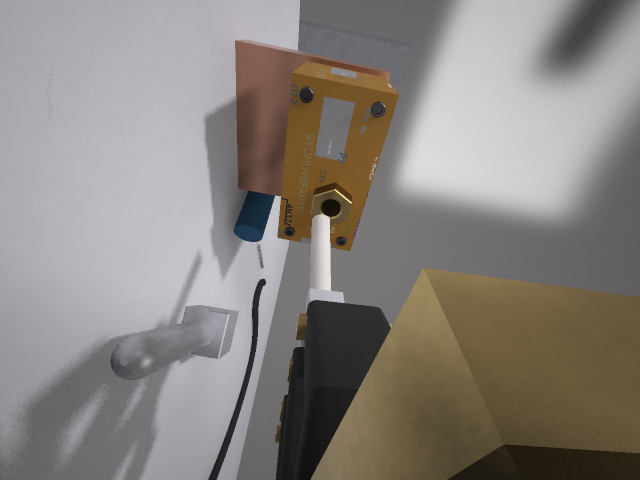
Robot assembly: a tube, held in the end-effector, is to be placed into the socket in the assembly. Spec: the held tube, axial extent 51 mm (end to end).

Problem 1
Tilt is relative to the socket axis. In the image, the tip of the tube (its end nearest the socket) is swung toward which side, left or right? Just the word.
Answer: left
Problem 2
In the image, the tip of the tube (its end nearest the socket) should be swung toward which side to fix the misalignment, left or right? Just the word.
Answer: right
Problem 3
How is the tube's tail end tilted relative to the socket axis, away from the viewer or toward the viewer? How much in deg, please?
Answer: Away, 18°
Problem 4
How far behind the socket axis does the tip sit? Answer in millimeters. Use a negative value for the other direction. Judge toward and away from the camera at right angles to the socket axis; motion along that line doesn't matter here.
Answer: -2
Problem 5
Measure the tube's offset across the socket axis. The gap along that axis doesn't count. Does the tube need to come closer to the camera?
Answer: No.
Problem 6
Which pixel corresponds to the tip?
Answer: [320, 220]
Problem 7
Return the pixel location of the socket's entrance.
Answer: [330, 209]
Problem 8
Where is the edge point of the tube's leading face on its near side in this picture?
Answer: [321, 214]
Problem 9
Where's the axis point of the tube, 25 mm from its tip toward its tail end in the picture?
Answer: [320, 282]
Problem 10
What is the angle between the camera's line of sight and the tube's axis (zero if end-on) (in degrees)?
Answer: 52°
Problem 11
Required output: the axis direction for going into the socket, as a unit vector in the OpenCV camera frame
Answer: [0.08, -0.61, 0.79]
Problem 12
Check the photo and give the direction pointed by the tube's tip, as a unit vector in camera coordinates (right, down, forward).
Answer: [0.01, -0.83, 0.56]
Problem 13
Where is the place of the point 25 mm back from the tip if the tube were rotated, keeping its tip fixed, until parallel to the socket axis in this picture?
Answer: [314, 267]
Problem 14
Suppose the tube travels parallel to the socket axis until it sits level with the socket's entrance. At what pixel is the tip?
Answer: [323, 204]
